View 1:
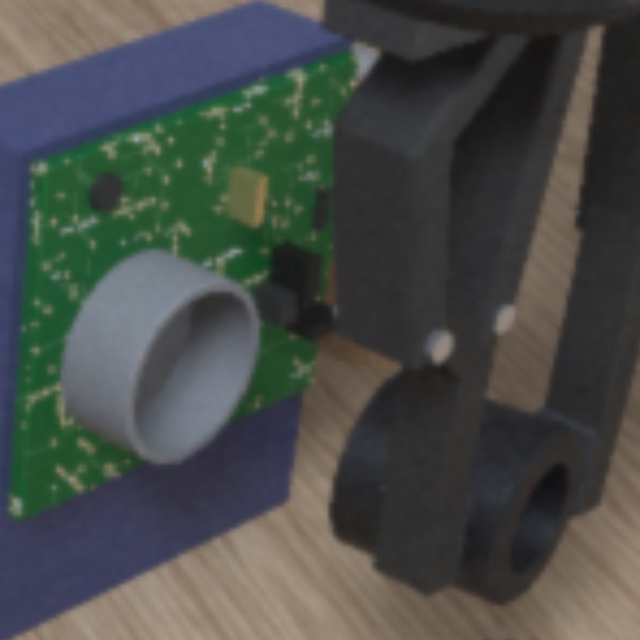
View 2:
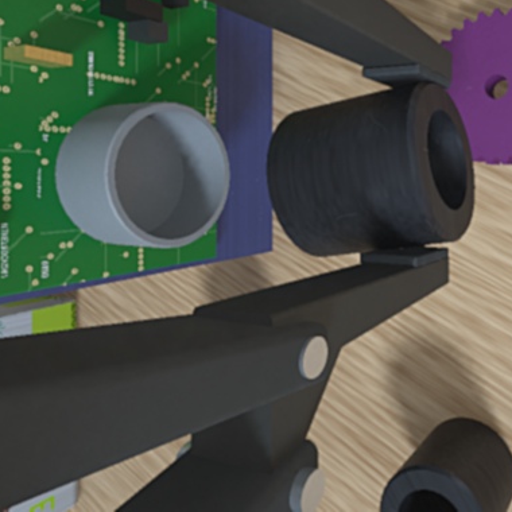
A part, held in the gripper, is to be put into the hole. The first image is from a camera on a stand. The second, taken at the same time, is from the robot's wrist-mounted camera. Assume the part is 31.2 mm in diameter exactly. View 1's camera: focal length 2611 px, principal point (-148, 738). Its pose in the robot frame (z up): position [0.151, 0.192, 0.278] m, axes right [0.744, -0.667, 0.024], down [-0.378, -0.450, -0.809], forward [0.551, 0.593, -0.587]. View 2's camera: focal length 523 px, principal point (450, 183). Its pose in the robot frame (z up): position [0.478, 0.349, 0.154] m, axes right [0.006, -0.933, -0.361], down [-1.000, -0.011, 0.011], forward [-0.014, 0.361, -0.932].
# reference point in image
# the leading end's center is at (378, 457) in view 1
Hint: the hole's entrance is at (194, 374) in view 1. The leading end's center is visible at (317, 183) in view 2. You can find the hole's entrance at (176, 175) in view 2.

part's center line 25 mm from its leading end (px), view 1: (512, 508)
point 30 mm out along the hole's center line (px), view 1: (324, 437)
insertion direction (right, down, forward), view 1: [-0.67, -0.45, 0.59]
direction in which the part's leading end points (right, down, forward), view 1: [-0.78, -0.39, 0.50]
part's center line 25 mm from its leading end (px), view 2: (425, 164)
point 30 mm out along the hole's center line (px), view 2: (276, 175)
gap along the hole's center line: 4.25 cm
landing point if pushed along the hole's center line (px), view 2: (168, 181)
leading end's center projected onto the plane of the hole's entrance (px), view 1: (190, 366)
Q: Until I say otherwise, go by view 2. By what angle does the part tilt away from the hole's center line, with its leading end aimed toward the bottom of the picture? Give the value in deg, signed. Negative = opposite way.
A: +9
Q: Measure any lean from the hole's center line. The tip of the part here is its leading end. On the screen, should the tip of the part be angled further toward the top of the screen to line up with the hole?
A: Yes
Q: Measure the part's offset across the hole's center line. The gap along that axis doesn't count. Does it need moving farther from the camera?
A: Yes.
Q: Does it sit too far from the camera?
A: No.
